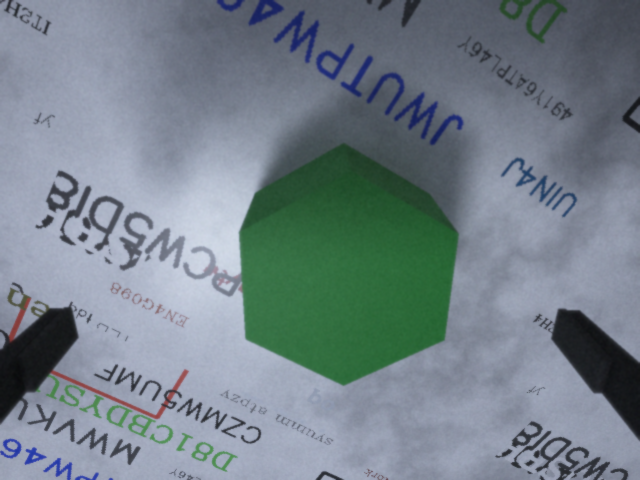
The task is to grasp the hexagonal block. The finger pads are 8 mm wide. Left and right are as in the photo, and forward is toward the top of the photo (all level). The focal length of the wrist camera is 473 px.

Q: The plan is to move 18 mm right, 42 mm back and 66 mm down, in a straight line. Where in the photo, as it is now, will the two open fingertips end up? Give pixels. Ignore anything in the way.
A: (229, 320) and (497, 321)

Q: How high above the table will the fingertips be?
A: -23 mm

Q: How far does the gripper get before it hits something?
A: About 54 mm

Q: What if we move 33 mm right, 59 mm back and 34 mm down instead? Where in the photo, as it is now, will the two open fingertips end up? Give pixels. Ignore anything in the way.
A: (264, 418) and (571, 418)
